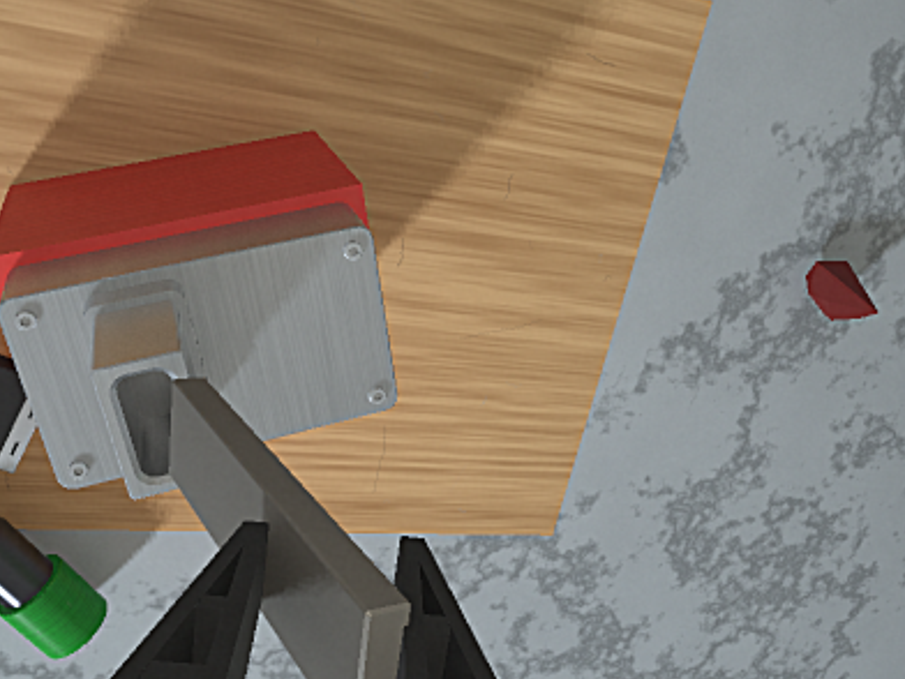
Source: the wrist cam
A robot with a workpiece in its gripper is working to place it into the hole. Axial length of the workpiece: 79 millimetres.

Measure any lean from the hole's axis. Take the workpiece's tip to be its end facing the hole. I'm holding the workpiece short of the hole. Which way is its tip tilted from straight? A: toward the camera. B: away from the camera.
B
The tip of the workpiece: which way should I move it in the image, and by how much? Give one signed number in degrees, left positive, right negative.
-13°
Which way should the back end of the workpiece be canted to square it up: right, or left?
It should be canted left.
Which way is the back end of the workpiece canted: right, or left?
It's canted right.
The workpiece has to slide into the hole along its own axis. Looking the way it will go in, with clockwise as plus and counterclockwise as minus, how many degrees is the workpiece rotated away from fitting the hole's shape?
+17°
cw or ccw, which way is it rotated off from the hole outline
cw
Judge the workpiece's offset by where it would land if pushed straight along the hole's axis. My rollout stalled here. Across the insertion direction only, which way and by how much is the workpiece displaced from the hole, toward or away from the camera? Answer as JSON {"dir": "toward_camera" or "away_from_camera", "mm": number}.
{"dir": "toward_camera", "mm": 10}
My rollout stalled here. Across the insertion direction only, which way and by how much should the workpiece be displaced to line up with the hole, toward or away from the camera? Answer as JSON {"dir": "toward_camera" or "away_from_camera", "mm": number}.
{"dir": "away_from_camera", "mm": 10}
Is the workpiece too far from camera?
No
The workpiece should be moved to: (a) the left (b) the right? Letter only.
a
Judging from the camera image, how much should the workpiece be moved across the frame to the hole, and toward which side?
6 mm toward the left
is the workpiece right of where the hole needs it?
yes
